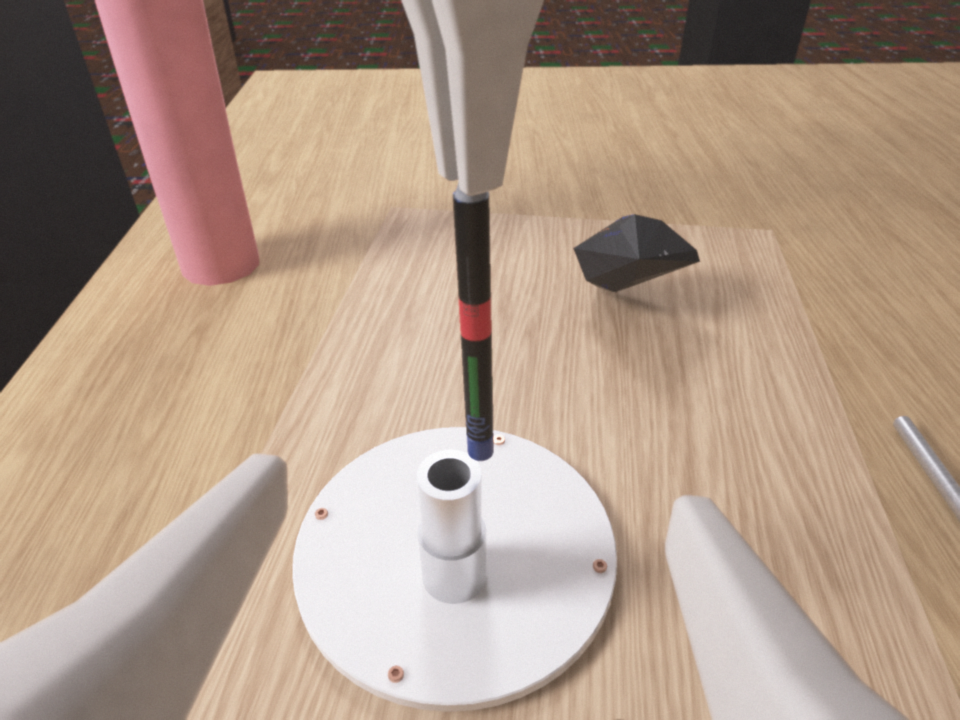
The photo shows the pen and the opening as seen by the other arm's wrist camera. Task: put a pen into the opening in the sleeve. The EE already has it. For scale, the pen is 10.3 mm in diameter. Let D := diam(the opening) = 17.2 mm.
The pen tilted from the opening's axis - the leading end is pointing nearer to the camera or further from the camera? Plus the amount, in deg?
2.5 degrees further
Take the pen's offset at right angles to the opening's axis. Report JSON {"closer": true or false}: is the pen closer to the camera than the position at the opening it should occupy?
{"closer": false}
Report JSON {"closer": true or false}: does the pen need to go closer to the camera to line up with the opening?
{"closer": true}
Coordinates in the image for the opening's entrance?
[449, 474]
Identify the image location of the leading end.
[480, 452]
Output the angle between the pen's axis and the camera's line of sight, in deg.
40.3
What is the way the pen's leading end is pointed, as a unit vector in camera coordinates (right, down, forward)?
[0.03, 0.75, 0.66]
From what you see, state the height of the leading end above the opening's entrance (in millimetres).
8.5
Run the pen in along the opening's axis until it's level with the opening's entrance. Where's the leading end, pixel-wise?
[480, 467]
